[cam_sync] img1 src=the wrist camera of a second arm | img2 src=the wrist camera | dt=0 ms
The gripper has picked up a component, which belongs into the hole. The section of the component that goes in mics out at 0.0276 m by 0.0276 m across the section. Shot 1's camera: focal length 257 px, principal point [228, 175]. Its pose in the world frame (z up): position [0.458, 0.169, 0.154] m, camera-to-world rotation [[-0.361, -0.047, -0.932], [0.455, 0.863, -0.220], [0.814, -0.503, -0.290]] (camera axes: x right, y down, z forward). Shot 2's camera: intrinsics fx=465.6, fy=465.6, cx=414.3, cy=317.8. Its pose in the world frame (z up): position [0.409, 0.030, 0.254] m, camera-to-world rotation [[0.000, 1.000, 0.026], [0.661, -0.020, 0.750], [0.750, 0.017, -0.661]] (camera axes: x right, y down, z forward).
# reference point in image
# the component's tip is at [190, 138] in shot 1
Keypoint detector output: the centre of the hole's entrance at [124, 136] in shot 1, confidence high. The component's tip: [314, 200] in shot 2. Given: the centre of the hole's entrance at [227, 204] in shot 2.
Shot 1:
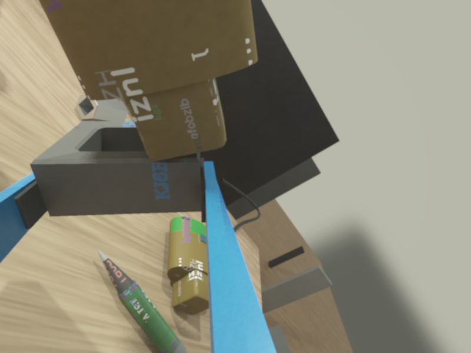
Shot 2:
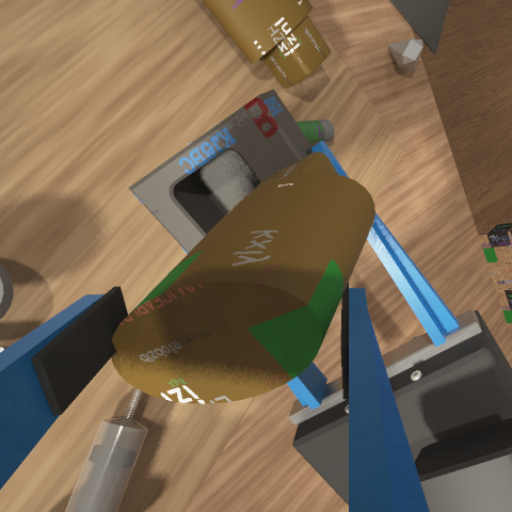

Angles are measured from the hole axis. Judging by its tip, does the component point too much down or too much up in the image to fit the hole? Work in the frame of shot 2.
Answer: up
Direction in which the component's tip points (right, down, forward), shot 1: [0.19, 0.82, 0.54]
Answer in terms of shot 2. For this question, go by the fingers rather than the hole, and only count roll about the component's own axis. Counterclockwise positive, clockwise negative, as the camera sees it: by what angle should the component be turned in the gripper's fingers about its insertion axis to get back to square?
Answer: -31.4°
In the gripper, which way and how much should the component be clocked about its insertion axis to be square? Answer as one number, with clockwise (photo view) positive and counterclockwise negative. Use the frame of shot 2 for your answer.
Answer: 31.4°
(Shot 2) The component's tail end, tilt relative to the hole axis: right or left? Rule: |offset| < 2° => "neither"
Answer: Left
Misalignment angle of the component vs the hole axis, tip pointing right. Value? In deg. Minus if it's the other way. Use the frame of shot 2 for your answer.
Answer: 10.4
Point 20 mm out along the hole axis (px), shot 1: [115, 87]
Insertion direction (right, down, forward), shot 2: [-0.05, -0.51, 0.86]
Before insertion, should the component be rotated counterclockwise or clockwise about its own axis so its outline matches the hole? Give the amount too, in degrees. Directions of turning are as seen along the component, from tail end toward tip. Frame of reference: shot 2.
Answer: Counterclockwise, 2.6°
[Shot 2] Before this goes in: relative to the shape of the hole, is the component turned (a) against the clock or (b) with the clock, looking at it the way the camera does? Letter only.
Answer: b
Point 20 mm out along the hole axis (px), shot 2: [208, 223]
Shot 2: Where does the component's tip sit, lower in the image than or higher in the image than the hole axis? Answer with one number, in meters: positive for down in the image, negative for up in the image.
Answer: -0.0024
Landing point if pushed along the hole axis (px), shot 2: [315, 196]
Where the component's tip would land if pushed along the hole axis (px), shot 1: [190, 149]
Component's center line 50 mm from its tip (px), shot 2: [256, 282]
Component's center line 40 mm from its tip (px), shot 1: [153, 17]
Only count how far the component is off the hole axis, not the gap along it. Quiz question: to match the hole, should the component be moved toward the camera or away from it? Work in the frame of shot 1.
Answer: Away from it
